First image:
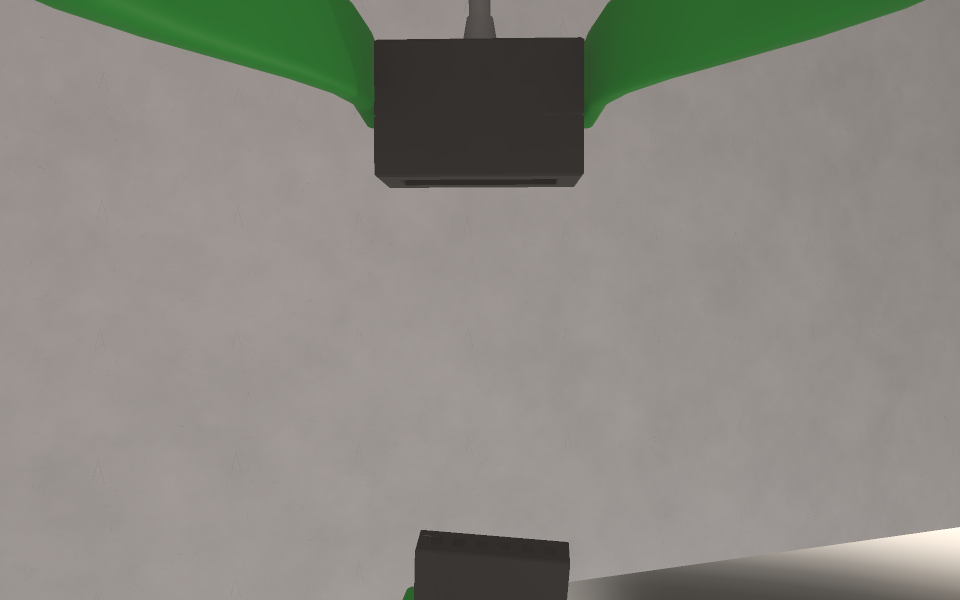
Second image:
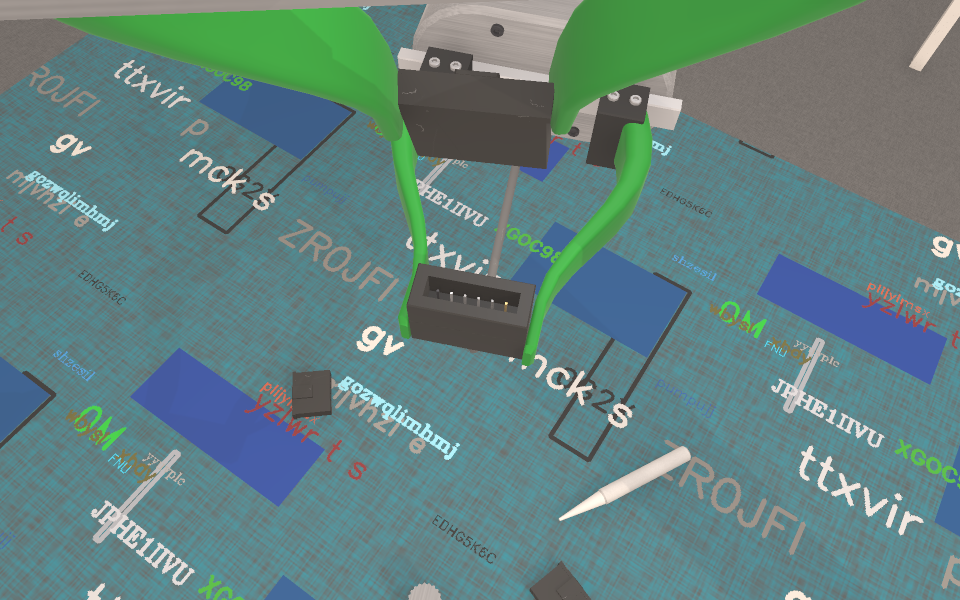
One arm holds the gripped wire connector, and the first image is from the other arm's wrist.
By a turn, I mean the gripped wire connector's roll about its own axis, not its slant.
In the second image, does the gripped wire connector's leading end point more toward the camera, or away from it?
Away

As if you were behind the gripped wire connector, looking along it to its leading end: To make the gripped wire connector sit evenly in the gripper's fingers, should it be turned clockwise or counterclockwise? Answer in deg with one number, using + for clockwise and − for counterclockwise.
-11
